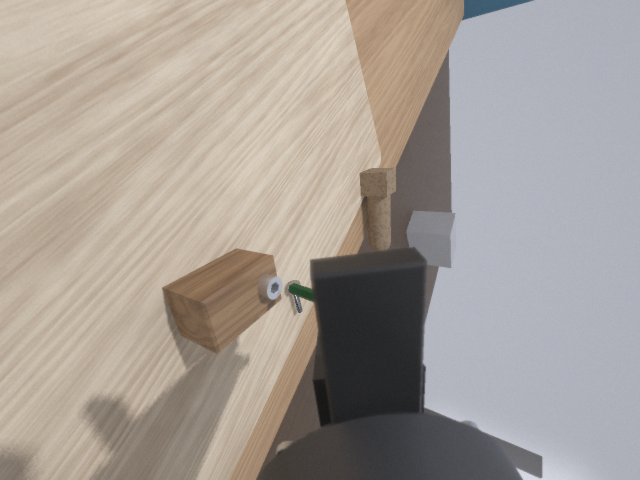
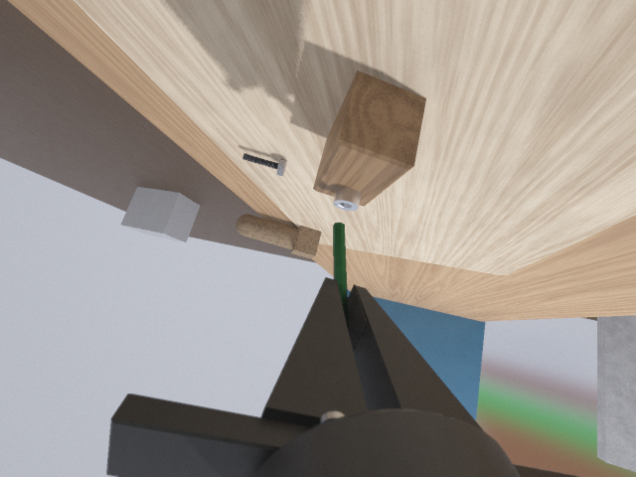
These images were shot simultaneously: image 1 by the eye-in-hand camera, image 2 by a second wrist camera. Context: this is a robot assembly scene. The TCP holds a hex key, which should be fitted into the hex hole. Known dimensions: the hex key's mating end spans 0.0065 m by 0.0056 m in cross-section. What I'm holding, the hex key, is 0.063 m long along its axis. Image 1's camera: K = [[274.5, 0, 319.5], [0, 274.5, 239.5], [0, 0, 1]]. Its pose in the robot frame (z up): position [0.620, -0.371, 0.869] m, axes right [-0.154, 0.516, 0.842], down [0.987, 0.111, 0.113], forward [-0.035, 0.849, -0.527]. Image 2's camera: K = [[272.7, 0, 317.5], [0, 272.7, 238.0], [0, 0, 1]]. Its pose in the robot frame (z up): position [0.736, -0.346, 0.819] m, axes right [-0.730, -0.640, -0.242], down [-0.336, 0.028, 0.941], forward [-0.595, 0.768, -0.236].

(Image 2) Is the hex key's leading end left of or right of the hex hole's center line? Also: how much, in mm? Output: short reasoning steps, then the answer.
Leading end at (338, 224), hex hole at (345, 205)
Gap along the axis ≈ 9.7 mm
Pushed straight in, it lands at (342, 207)
Its miss has a component of 2.3 px left
Scale that way ≈ 1.89 px/mm
Offset = 2.3 / 1.89 = 1.2 mm
Answer: 1.2 mm left
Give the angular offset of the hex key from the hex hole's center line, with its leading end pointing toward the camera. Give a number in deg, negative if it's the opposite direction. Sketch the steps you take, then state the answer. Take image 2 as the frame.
If it were straight, the hex key would be seen about 73° from end-on
It's seen about 60° from end-on
Its rear end leans 73 - 60 = 13° toward the camera, so its leading end points away from the camera
Answer: -13
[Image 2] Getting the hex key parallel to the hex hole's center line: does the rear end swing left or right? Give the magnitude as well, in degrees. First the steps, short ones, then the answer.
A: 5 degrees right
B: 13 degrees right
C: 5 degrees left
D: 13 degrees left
Leading end at (338, 224)
30 mm back along its center line: (340, 278)
If it were straight, that would be at (325, 279)
The difference has a component of 13.8 px right
At about 2.04 px/mm, that's 13.8 / 2.04 = 6.8 mm
Its rear end leans asin(6.8 / 30) = 13° that way, so its leading end points left
Answer: D
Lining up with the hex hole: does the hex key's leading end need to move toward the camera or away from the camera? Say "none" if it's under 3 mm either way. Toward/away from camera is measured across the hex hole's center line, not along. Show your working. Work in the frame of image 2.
Image 2: leading end at (338, 224), hex hole at (345, 205)
Image 1: leading end at (292, 288), hex hole at (275, 288)
Let g be the gap along the axis, d the offset away from image 2's camera, and s the offset to the right in image 2
s ≈ -1.2 mm
In image 2 it looks 10.4 mm out along the axis: 0.93 g + 0.37 d = 10.4
In image 1 it looks -2.4 mm across the axis (down is positive): -0.8 d - 0.6 s = -2.4
Solving: g = 9.6 mm, d = 3.9 mm
Answer: toward
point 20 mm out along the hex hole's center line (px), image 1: (302, 295)
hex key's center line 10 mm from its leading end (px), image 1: (302, 291)
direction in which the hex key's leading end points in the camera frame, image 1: [-0.63, -0.06, 0.77]
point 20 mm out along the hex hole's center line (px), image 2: (336, 241)
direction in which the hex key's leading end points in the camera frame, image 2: [0.01, -0.89, 0.46]
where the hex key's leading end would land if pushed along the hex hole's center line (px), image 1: (279, 285)
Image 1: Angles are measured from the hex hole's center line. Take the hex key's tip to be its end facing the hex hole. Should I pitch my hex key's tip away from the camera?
No.
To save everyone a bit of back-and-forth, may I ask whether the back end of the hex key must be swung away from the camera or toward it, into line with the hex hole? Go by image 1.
Away
